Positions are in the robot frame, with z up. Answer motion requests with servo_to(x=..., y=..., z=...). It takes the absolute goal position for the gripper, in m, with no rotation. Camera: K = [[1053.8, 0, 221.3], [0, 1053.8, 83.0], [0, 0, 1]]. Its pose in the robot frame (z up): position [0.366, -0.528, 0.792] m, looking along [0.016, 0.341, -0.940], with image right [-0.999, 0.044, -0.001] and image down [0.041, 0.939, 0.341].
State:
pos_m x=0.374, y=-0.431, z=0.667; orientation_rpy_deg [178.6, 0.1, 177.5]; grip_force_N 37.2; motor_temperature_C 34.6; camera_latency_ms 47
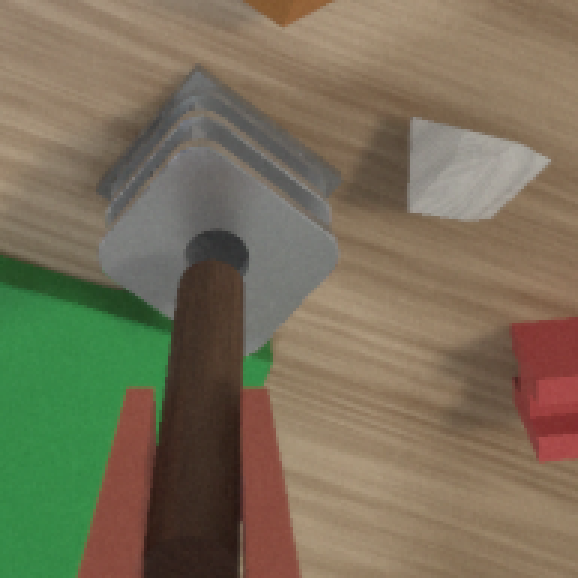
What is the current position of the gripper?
x=0.374, y=-0.431, z=0.667

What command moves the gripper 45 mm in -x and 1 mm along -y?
servo_to(x=0.329, y=-0.432, z=0.667)

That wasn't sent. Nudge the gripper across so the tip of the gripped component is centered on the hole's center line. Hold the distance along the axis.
servo_to(x=0.373, y=-0.431, z=0.667)
